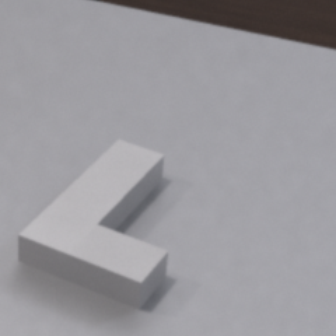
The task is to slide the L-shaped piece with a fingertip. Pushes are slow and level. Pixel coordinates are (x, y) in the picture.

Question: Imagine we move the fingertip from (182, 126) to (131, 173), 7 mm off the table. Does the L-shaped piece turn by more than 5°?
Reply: No.
